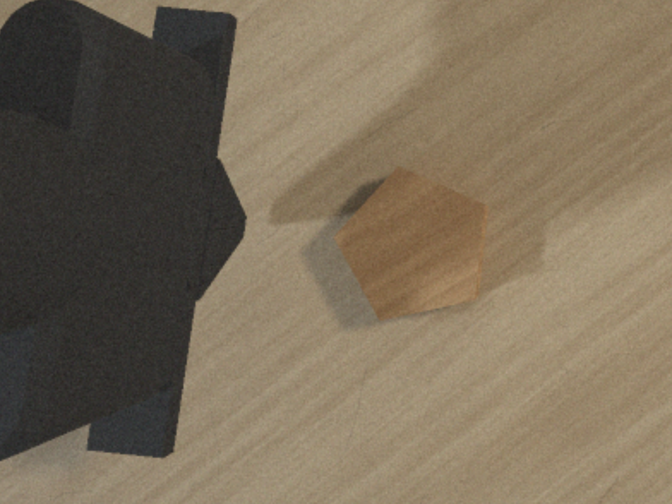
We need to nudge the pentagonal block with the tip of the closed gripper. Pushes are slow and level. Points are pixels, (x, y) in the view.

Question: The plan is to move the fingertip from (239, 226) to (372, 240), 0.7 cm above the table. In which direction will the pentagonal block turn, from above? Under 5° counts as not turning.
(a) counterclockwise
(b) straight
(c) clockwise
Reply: b

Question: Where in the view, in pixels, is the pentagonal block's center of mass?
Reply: (418, 244)

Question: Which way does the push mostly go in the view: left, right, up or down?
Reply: right
